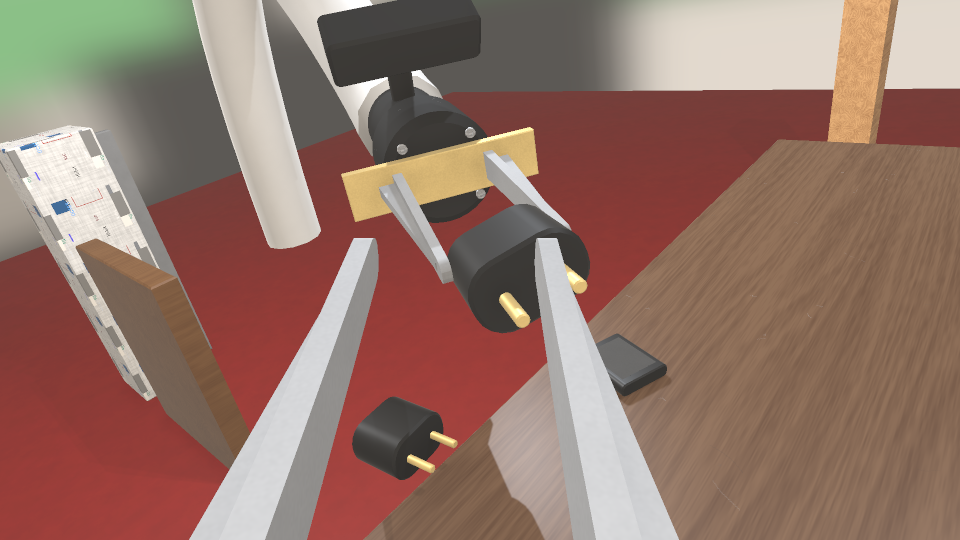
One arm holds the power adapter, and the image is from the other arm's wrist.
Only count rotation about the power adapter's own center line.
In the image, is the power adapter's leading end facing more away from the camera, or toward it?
Toward

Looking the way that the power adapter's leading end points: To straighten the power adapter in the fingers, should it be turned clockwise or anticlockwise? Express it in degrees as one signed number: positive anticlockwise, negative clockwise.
+15

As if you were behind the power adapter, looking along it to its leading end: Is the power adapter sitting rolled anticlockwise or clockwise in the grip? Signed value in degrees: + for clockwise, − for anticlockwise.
+15

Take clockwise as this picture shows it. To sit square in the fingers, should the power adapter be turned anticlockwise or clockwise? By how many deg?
15° clockwise
